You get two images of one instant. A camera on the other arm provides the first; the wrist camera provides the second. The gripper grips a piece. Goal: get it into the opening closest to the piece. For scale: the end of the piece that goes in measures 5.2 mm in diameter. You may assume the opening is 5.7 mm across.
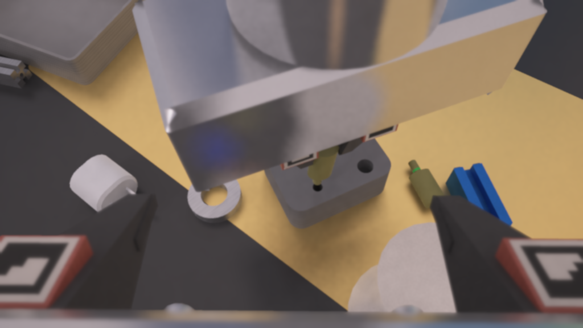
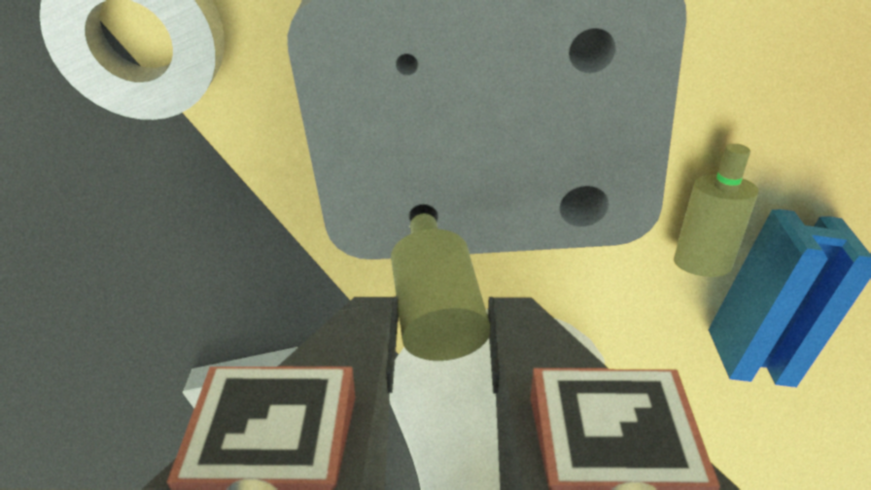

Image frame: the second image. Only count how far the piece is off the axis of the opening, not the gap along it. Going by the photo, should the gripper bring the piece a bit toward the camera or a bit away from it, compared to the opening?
A bit away from the camera, 1.2 mm.

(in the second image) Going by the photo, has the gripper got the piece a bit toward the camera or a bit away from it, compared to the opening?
A bit toward the camera, 1.2 mm.

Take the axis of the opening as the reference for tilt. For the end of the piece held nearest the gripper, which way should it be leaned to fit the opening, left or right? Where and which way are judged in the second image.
left

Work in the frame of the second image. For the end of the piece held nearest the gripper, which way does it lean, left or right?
right

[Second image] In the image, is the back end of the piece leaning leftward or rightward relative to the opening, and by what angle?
Rightward, 8°
